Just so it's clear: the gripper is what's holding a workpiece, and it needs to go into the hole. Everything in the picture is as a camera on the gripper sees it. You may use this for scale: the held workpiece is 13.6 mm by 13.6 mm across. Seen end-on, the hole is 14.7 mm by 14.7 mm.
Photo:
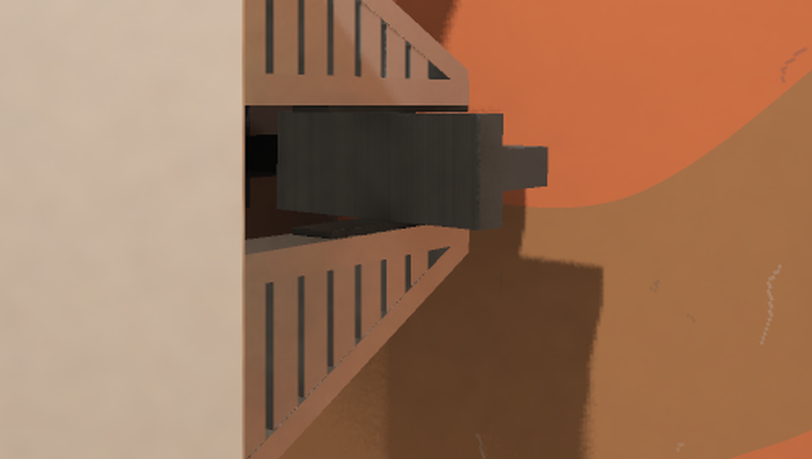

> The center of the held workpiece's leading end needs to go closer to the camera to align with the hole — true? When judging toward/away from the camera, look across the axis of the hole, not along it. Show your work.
Tip at [315, 157], hole at [260, 156]
Gap along the axis ≈ 8.0 mm
Pushed straight in, it lands at [278, 155]
Its miss has a component of 17.4 px farther from the camera
Scale that way ≈ 5.43 px/mm
Offset = 17.4 / 5.43 = 3.2 mm
=> yes

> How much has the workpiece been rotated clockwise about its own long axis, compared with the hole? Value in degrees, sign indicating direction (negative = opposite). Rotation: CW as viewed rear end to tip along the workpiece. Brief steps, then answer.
Across its tip, its midline runs from [315, 204] to [315, 110]
Matched to the hole, that would run from [315, 204] to [315, 110]
So it's rolled about 0°
=> 0

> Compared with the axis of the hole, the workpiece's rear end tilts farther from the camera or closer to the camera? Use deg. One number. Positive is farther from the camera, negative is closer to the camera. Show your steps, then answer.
If it were straight, the workpiece would be seen about 42° from end-on
It's seen about 41° from end-on
Its rear end leans 42 - 41 = 1° closer to the camera, so its tip points farther from the camera
=> -1

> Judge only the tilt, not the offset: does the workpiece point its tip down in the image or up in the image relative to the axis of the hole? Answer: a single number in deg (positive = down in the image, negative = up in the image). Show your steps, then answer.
Tip at [315, 157]
30 mm back along its center line: [476, 167]
If it were straight, that would be at [478, 166]
The difference has a component of 1.1 px down in the image
At about 7.95 px/mm, that's 1.1 / 7.95 = 0.1 mm
Its rear end leans asin(0.1 / 30) = 0° that way
=> 0

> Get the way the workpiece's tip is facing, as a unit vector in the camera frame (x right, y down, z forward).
[-0.81, -0.01, 0.58]
